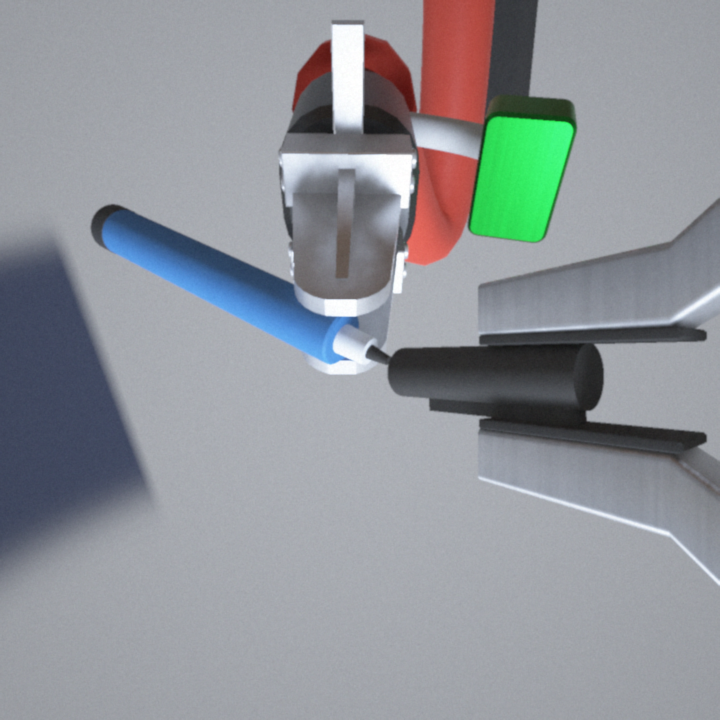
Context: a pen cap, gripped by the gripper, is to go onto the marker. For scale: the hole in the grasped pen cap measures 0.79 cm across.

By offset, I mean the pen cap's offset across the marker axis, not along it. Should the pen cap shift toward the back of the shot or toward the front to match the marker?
Toward the back
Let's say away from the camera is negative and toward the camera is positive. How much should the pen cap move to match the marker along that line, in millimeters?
-7.1 mm
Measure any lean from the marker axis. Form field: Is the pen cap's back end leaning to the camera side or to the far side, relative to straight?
The back end leans 27° to the camera side.
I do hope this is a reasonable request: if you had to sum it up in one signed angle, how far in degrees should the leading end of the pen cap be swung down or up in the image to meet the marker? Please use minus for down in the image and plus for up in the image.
+18°
